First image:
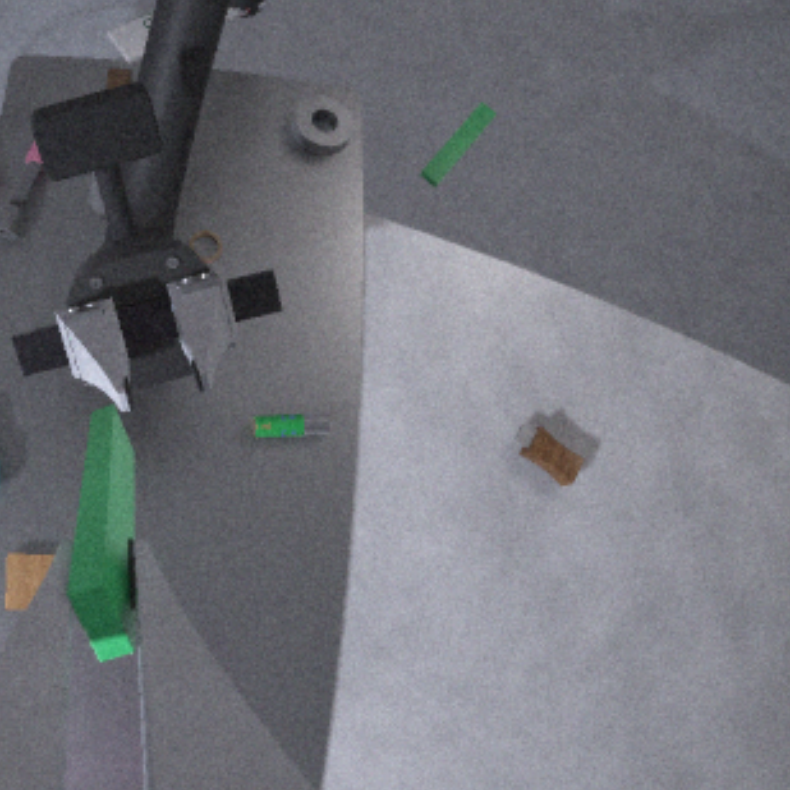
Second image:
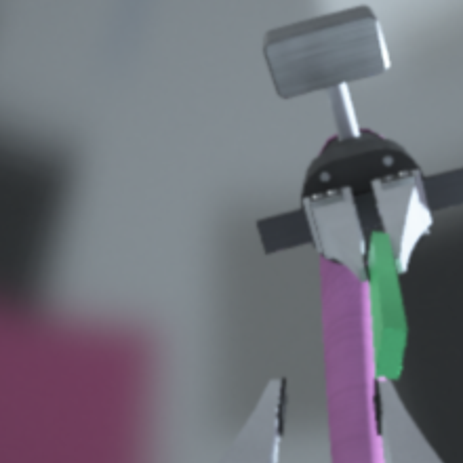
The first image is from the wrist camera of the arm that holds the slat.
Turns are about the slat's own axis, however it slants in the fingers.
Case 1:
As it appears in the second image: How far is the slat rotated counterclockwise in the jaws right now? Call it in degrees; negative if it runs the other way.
-21.5
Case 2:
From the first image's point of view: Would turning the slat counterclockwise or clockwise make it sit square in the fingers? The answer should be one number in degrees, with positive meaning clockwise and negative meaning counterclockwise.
21.5
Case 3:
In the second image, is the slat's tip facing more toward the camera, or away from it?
Toward
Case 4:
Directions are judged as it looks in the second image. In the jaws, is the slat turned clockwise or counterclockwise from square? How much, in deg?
21.5° clockwise
